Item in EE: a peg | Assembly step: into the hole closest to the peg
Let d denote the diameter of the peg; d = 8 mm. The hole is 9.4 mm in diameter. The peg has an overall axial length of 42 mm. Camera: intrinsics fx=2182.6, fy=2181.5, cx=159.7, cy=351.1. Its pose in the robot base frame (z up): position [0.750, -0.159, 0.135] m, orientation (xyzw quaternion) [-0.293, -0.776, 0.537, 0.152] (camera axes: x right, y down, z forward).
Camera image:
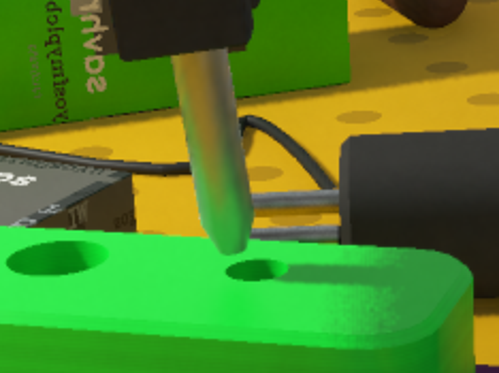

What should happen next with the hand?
Tilt the peg's tail end 5° right, pivoting on its tip. Move the peg 3.3 mm right. Then guide it straight in.
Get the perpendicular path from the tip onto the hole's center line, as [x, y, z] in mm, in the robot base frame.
[-2.4, 2.2, 0.0]
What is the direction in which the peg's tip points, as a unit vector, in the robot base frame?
[-0.09, 0.04, -1.00]
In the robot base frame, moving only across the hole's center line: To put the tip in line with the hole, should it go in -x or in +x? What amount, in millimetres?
-x, 2.4 mm
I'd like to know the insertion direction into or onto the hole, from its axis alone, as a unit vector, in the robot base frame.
[0.00, 0.00, -1.00]
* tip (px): (233, 249)
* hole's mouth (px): (256, 269)
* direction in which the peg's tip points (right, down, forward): [0.17, 0.90, 0.40]
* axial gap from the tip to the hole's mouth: 3.3 mm
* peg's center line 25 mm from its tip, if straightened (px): (221, 85)
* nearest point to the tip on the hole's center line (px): (255, 248)
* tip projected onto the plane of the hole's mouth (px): (234, 271)
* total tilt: 6°
